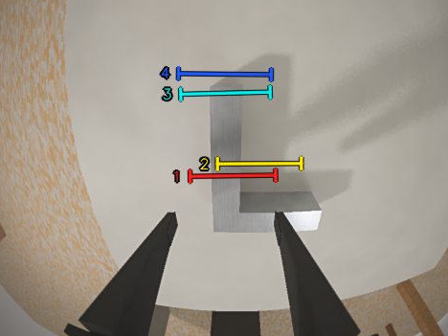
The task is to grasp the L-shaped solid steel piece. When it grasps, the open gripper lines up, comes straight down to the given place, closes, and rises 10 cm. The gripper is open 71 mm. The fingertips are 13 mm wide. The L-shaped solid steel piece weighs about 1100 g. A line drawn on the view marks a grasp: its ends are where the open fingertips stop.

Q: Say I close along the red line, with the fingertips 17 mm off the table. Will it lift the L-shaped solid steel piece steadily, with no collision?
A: Yes
